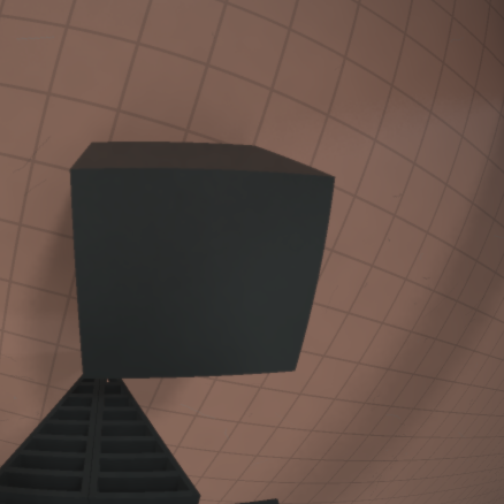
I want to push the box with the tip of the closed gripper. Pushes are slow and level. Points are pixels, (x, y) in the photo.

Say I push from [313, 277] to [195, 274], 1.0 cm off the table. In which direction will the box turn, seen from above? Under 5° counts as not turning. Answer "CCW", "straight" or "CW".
CW
